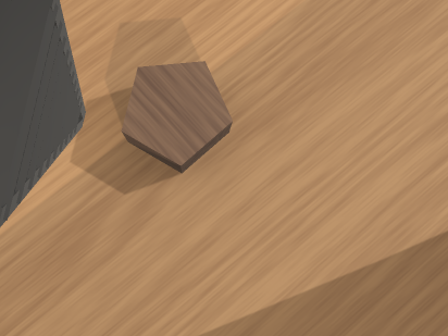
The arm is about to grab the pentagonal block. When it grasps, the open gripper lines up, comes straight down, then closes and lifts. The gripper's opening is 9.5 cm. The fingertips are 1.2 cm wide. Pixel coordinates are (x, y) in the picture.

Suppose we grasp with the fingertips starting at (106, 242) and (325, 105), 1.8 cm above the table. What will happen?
The fingers miss it, and close on air.
